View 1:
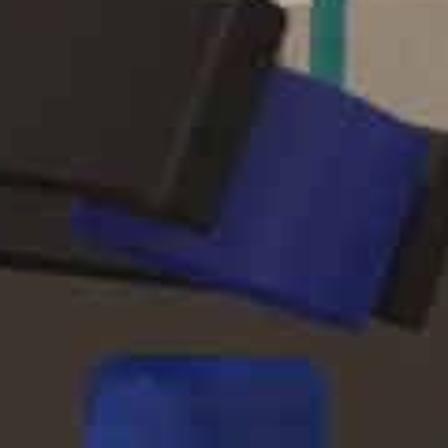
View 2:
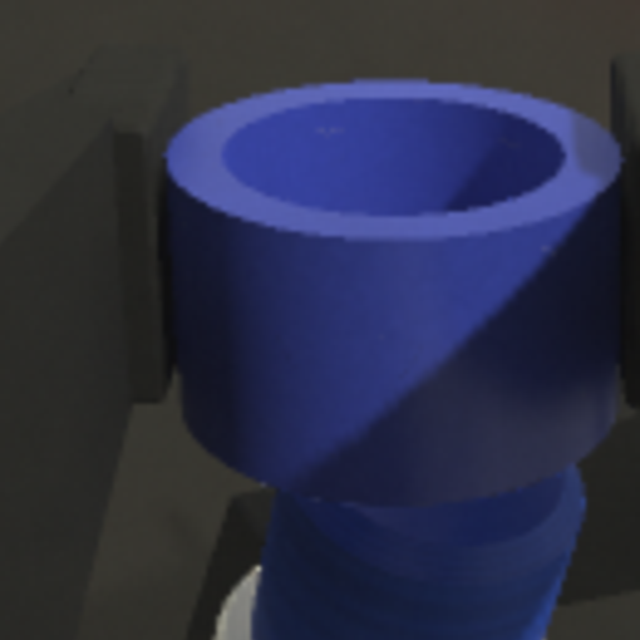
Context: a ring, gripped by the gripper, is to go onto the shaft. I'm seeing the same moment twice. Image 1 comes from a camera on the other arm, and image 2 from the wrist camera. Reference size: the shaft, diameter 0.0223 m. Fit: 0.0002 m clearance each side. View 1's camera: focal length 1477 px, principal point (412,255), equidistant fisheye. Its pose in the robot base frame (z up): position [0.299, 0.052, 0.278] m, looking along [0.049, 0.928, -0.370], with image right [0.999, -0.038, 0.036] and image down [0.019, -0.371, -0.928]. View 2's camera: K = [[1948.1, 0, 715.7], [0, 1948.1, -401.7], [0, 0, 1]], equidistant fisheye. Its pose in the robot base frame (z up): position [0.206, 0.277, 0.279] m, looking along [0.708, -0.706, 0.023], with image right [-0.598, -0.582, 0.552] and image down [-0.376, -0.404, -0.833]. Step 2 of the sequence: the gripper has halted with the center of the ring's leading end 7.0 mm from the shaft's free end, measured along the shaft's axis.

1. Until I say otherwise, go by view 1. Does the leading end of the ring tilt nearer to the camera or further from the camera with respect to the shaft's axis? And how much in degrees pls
nearer, 0.8°
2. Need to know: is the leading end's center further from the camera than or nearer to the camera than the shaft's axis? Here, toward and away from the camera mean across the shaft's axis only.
further
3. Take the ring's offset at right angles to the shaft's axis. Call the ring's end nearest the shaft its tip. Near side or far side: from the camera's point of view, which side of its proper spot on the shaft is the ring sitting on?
Far side
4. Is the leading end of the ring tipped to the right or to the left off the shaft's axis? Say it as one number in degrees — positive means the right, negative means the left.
-18.5
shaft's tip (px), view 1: (206,356)
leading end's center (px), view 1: (212,281)
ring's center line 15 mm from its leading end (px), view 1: (265,132)
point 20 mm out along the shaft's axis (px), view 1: (210,137)
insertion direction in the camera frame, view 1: [-0.01, 1.00, -0.05]
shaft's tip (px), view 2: (440,455)
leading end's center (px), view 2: (399,400)
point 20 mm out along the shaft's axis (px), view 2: (497,246)
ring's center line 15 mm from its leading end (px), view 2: (394,202)
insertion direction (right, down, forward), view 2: [-0.26, 0.92, 0.28]
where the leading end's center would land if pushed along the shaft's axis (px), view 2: (382,470)
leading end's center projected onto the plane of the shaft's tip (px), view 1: (211,355)
